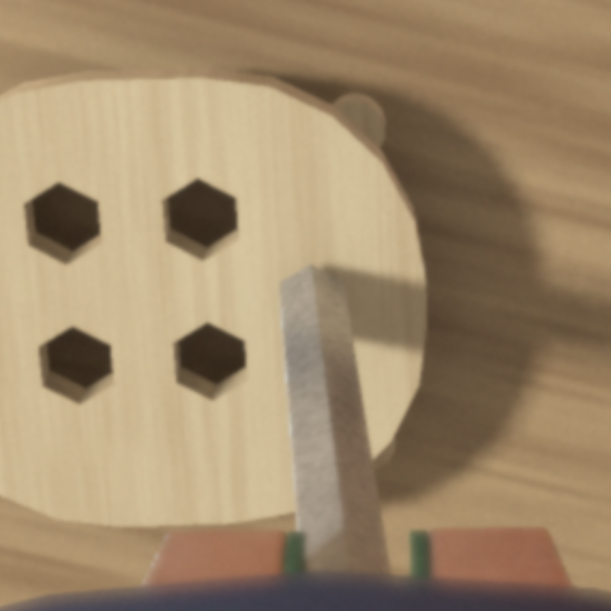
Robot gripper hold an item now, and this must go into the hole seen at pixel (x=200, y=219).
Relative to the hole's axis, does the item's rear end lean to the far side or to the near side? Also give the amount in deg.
2° to the far side
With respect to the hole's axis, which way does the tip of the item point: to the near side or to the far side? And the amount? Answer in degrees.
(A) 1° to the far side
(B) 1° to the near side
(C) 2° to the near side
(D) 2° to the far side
C
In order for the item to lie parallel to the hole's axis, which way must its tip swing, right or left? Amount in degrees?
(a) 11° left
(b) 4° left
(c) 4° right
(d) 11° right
c
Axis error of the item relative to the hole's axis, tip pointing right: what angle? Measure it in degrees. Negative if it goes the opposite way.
-4
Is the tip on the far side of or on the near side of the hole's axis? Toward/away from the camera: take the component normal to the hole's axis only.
Far side
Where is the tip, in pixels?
[311, 297]
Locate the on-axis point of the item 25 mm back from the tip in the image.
[325, 412]
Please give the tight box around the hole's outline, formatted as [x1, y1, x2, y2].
[162, 180, 238, 259]
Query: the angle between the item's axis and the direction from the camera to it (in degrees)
20
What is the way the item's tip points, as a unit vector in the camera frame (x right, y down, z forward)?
[-0.10, -0.45, 0.89]
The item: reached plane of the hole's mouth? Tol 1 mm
Yes
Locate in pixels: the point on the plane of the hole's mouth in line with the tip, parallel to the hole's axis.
[311, 296]
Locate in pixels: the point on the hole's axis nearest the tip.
[200, 221]
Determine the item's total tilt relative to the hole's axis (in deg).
5
